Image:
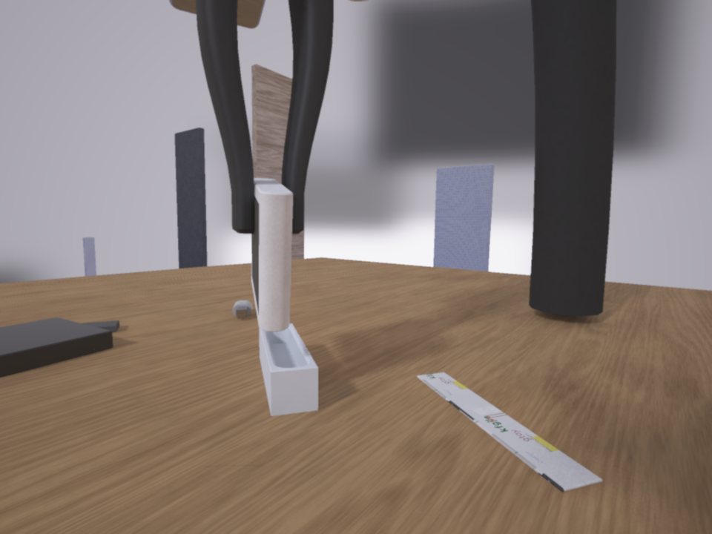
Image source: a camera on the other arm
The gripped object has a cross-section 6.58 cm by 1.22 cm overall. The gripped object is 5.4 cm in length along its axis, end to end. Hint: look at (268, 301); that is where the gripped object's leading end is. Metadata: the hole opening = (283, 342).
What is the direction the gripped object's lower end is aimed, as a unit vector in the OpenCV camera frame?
[-0.07, 0.96, 0.28]

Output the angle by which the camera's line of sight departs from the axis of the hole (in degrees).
73

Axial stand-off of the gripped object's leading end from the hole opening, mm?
20.9 mm

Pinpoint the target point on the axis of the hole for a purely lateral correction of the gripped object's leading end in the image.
(283, 300)

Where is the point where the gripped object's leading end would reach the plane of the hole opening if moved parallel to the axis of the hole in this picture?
(268, 344)

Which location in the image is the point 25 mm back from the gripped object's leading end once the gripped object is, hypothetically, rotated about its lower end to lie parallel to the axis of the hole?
(267, 248)

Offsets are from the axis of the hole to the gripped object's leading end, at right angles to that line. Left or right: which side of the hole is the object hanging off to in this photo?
left

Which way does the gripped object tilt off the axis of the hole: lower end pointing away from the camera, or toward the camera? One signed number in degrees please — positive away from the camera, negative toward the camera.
+11

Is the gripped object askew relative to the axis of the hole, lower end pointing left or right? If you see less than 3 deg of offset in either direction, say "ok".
ok

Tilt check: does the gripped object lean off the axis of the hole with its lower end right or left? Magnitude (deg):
1 deg left

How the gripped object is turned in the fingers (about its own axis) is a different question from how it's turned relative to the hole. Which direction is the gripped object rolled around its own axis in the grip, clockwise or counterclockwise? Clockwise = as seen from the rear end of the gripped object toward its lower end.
clockwise
